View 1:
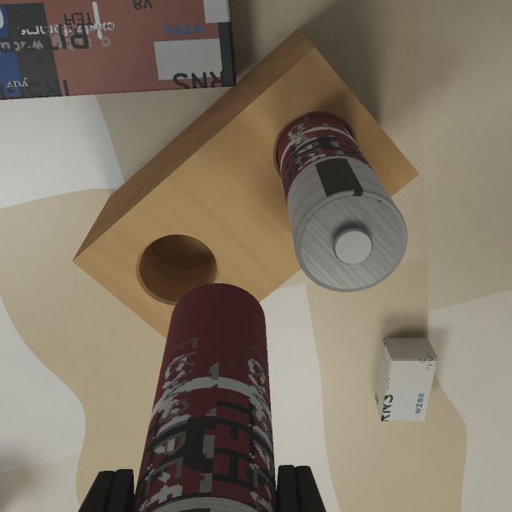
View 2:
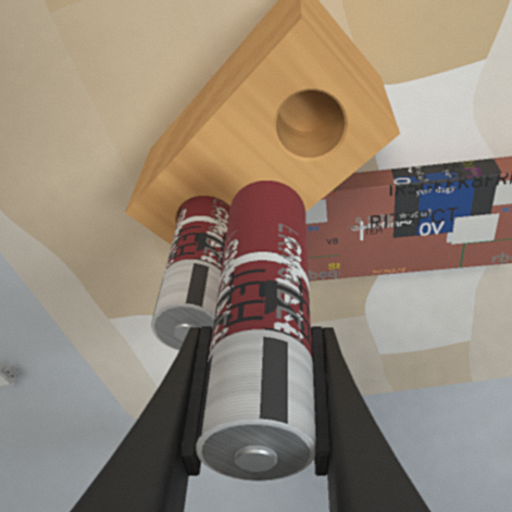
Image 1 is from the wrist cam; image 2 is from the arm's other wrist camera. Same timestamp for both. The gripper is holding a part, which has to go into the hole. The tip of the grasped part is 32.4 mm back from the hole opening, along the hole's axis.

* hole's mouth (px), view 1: (178, 270)
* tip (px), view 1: (218, 323)
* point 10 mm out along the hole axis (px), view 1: (173, 291)
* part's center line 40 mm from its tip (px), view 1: (206, 499)
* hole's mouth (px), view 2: (310, 126)
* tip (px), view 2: (267, 213)
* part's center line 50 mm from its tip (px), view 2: (259, 376)
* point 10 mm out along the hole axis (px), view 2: (311, 143)
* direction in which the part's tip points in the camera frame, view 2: [0.00, -0.72, 0.69]
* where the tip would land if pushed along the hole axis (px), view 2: (271, 149)
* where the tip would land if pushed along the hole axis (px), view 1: (223, 247)

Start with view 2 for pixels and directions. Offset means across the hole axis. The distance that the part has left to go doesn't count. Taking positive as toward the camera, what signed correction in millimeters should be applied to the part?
+6.5 mm

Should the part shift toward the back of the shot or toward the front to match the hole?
Toward the front

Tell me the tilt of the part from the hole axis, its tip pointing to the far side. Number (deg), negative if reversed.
0

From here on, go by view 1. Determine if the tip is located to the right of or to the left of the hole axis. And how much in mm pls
right, 10.2 mm
